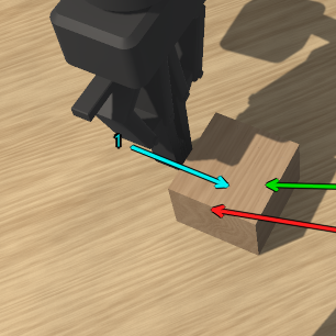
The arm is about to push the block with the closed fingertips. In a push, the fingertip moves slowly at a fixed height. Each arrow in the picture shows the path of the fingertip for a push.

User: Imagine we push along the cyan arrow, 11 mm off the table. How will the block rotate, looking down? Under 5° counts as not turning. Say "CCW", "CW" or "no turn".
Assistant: no turn
